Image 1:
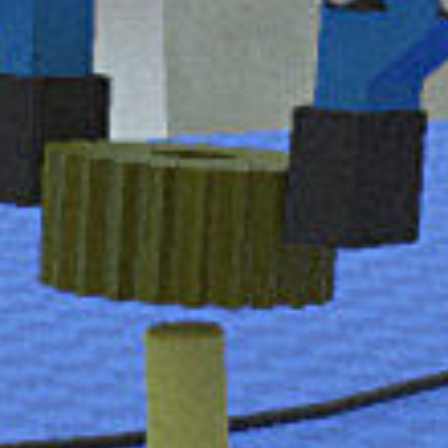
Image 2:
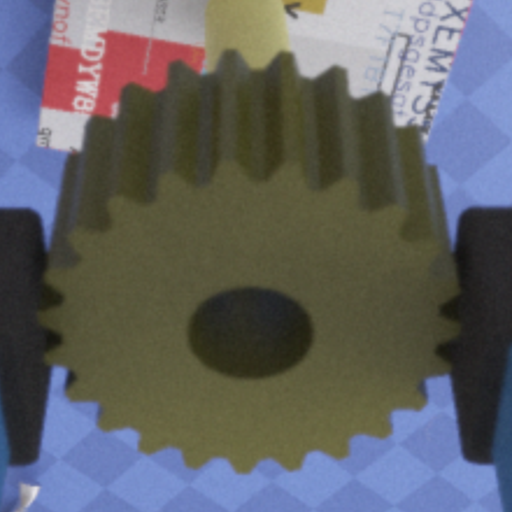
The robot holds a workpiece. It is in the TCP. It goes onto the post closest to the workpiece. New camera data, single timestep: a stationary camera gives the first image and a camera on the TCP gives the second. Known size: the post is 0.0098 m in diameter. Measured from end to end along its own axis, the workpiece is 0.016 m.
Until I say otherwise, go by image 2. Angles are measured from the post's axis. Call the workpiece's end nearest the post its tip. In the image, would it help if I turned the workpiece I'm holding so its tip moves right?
No
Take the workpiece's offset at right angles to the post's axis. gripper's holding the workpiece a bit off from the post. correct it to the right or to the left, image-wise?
to the right
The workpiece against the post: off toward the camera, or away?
toward the camera
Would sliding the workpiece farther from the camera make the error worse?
No
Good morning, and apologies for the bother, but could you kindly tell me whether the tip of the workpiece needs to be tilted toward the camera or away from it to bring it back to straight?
Away
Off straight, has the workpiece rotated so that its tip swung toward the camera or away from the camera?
Toward the camera
